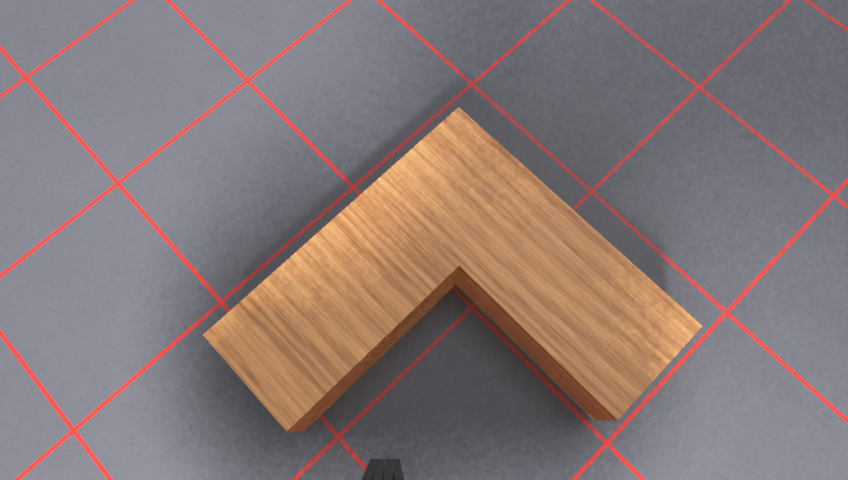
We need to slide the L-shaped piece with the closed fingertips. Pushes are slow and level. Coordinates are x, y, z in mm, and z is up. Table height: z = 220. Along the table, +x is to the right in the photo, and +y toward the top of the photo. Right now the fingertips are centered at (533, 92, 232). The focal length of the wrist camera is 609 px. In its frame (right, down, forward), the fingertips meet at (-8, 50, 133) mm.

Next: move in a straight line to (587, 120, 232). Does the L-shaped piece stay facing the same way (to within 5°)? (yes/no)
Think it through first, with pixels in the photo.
The push goes from (385, 469) to (623, 339).
In the photo, it goes mostly right.
The center of mass is at (450, 280).
The push's line passes below the center of mass.
Pushing right, below the center of mass, turns it counterclockwise.
Answer: no
